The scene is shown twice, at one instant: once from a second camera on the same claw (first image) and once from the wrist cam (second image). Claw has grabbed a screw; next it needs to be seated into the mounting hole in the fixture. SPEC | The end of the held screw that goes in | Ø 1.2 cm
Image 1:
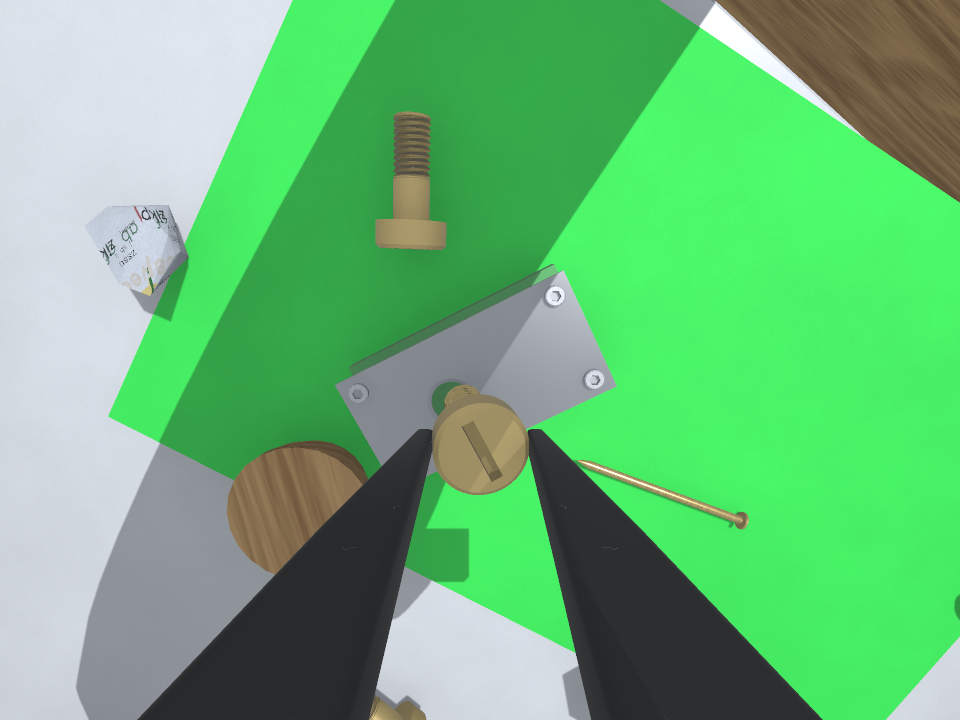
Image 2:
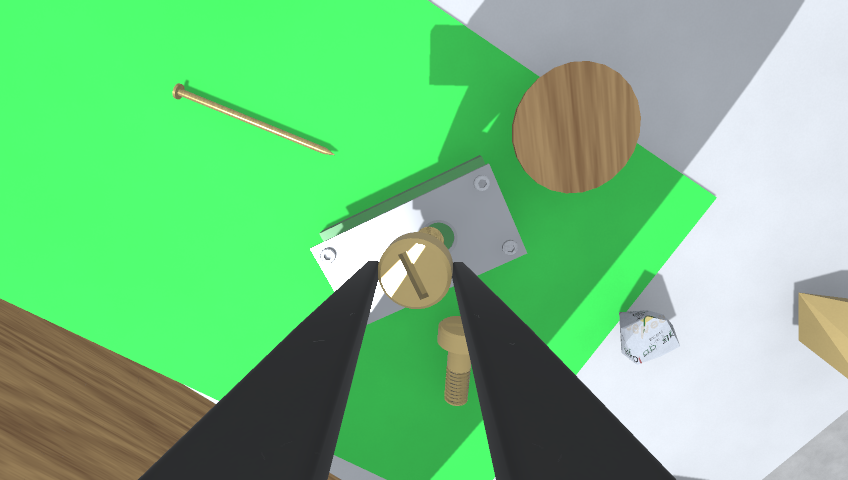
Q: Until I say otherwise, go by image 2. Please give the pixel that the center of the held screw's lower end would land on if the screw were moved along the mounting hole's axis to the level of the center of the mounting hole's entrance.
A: [429, 239]
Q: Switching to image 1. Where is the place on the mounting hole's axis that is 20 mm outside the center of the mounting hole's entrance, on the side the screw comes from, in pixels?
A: [447, 423]
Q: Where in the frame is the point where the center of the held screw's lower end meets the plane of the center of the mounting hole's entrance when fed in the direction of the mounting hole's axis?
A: [463, 400]
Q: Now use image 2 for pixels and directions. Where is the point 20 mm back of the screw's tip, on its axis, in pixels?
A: [422, 255]
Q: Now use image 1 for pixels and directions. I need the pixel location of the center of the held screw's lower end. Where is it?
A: [463, 402]
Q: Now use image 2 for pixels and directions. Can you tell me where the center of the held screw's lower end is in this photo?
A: [429, 240]
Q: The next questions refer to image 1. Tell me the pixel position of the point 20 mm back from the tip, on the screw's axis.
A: [471, 423]
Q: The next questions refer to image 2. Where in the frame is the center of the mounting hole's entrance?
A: [438, 238]
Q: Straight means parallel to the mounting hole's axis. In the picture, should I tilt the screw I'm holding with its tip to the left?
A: Yes
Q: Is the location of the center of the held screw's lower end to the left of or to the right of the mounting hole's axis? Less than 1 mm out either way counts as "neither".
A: left
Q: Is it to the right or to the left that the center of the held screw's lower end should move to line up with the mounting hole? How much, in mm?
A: right, 4 mm
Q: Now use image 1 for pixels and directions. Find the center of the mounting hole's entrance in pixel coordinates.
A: [451, 402]
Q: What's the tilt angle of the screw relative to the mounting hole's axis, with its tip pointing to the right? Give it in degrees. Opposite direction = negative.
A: -8
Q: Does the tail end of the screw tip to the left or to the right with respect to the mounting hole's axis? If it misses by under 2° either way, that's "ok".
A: right
